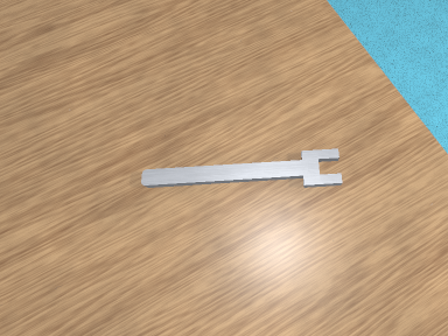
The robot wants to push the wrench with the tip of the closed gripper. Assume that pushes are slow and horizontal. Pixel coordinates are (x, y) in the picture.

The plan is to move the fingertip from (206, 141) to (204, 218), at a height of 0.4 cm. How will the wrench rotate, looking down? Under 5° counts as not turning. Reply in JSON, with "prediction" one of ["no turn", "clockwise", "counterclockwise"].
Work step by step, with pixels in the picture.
In the picture, it goes mostly down.
The center of mass is at (251, 172).
The push's line passes left of the center of mass.
Pushing down, left of the center of mass, turns it counterclockwise.
Answer: {"prediction": "counterclockwise"}
